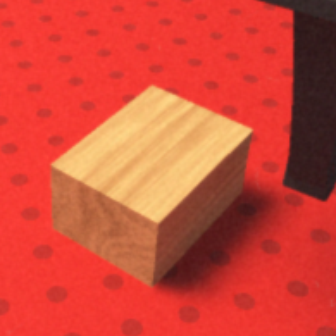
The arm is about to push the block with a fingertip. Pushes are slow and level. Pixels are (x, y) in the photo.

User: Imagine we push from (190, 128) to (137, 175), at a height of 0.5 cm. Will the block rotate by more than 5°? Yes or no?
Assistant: Yes
